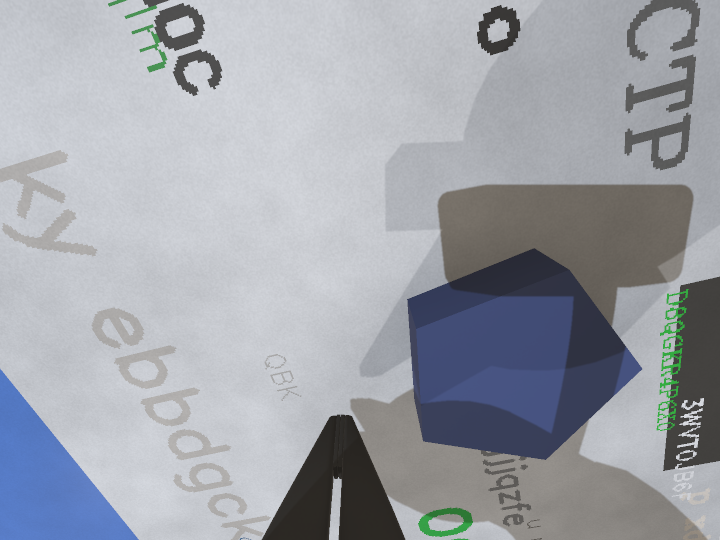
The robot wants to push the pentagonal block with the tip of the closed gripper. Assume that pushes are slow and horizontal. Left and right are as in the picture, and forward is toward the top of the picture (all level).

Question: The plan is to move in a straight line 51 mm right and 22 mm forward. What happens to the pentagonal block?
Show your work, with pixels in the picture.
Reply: The push goes from [341, 420] to [491, 370].
In the picture, it goes mostly right.
The center of mass is at [505, 361]. Projected to the push's height, it's at [508, 366].
The push's line passes through the center of mass.
Pushing right, through the center of mass, slides it with almost no turn.
Answer: It slides along with almost no turn.
